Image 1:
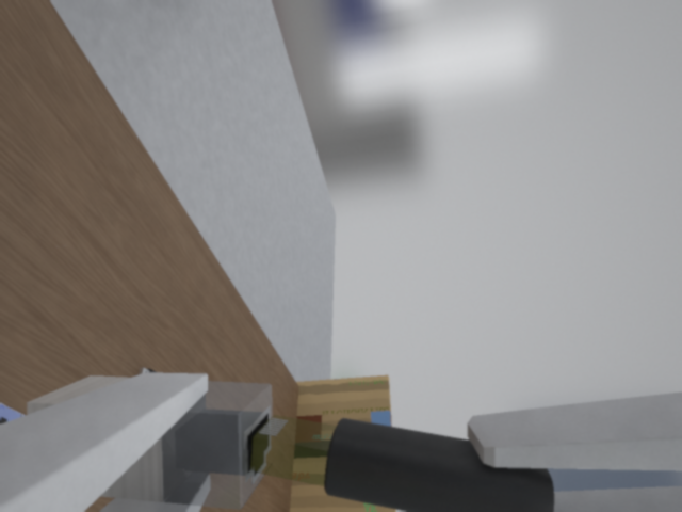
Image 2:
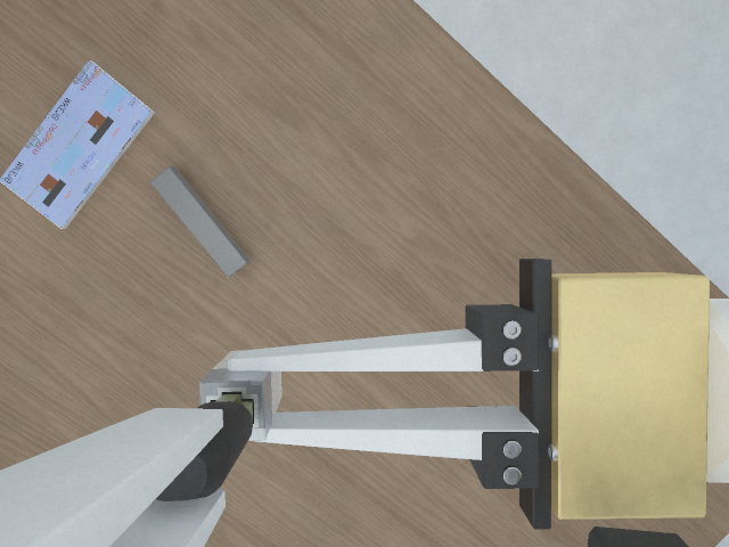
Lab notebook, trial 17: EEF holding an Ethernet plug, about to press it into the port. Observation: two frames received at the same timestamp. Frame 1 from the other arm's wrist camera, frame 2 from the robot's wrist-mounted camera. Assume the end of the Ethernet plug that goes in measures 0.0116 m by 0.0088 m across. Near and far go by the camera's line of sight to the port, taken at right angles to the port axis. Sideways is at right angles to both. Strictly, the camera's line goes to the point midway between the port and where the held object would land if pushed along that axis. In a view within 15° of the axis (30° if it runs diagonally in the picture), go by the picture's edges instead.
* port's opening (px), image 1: (258, 441)
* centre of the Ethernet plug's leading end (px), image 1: (261, 440)
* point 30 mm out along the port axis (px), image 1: (406, 451)
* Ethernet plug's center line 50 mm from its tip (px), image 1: (518, 489)
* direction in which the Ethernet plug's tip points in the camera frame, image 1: [-0.98, -0.11, 0.19]
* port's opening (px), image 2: (232, 411)
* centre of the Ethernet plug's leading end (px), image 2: (232, 413)
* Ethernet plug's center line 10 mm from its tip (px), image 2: (225, 421)
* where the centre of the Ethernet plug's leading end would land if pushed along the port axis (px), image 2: (232, 412)
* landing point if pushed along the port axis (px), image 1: (258, 440)
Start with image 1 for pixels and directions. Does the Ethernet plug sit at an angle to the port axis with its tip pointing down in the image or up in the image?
up
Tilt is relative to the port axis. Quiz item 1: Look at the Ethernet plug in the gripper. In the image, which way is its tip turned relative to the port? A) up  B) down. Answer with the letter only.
A
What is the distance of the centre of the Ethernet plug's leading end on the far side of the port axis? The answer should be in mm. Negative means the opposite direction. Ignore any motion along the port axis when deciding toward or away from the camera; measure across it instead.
-0.2
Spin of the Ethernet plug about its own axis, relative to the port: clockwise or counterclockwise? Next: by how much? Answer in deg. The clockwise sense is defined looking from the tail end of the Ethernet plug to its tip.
0.0 degrees
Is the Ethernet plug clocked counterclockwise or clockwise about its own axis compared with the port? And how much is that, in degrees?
0.0 degrees
